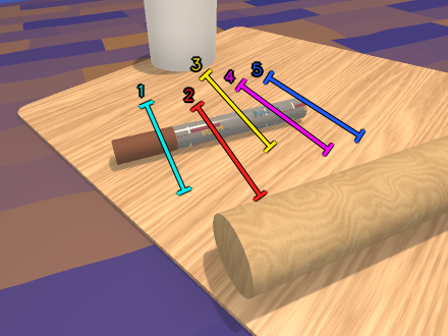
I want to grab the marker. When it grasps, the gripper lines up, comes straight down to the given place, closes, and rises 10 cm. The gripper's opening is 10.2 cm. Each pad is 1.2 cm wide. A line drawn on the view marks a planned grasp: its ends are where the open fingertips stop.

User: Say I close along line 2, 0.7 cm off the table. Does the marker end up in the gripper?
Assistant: Yes
